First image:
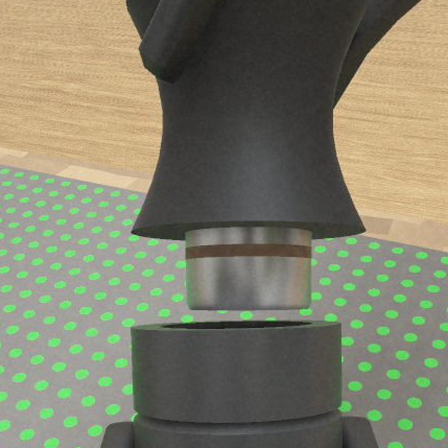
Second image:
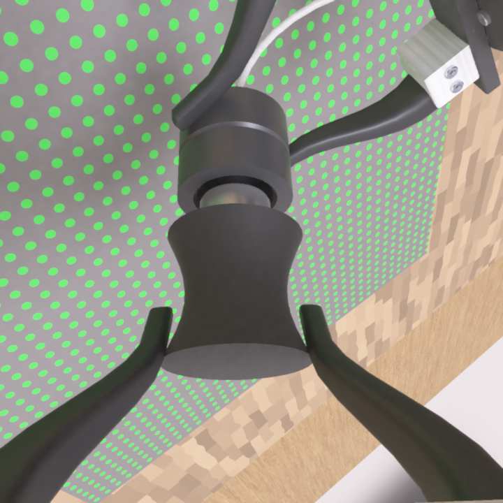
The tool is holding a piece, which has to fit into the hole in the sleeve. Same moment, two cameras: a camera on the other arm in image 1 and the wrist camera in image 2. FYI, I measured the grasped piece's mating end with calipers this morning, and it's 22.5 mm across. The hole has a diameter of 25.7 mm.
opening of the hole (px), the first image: [236, 324]
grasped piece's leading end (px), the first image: [248, 309]
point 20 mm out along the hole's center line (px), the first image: [233, 213]
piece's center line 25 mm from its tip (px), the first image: [247, 167]
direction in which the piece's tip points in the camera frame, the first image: [0.01, 1.00, 0.08]
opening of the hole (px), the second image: [235, 200]
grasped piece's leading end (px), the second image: [235, 202]
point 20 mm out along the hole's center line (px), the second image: [236, 254]
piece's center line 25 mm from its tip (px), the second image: [235, 273]
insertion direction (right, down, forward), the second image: [-0.04, -0.90, 0.44]
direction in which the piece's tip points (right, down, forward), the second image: [-0.03, -0.89, 0.45]
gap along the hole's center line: 2.8 mm
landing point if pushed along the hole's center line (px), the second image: [234, 195]
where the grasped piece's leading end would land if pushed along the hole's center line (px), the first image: [249, 324]

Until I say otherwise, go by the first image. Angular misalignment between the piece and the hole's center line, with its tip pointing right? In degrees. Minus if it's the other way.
-0.8

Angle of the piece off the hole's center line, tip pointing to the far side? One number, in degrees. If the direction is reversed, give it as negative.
-0.2

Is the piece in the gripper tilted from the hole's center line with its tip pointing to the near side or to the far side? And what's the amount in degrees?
0.2 deg to the near side

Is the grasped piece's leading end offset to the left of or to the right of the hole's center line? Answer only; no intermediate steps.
right

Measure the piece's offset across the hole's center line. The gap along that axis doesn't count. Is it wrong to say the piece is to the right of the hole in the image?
No

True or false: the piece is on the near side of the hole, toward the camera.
True

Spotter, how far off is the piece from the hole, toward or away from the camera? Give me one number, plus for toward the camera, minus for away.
+1.5 mm
